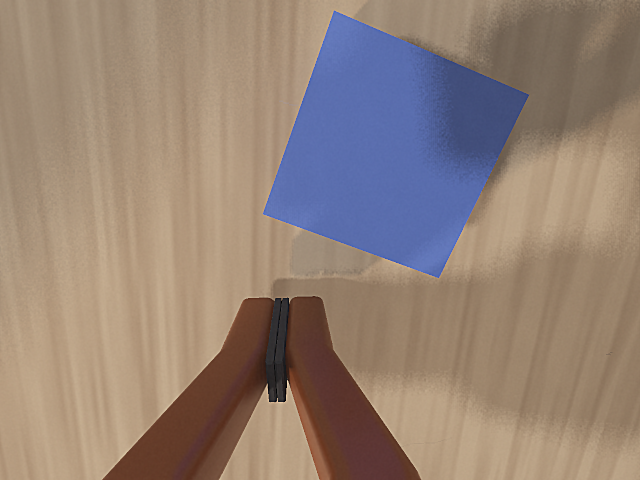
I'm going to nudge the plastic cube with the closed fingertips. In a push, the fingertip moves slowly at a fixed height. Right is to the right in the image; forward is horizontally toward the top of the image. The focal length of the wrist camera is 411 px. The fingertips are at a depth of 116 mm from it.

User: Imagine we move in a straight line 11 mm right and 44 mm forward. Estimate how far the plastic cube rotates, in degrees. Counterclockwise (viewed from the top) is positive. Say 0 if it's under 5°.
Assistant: -15
